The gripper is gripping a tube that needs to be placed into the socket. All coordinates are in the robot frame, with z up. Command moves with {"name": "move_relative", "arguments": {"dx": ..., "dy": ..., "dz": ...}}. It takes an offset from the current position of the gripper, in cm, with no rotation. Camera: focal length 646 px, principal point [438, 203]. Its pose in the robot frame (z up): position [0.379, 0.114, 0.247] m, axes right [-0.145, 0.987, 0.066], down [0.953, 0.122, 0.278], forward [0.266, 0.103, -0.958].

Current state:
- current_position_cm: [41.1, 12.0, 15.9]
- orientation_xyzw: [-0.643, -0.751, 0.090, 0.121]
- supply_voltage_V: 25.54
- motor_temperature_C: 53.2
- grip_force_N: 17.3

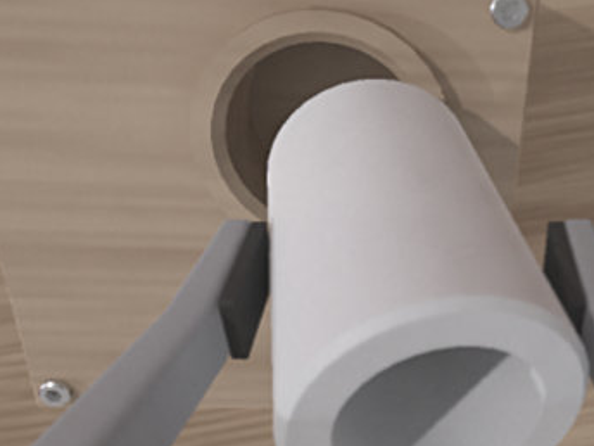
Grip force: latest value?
17.3 N

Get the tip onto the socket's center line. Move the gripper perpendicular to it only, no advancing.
{"name": "move_relative", "arguments": {"dx": -0.2, "dy": -0.9, "dz": 0.0}}

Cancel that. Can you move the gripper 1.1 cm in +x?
{"name": "move_relative", "arguments": {"dx": 1.1, "dy": 0.0, "dz": 0.0}}
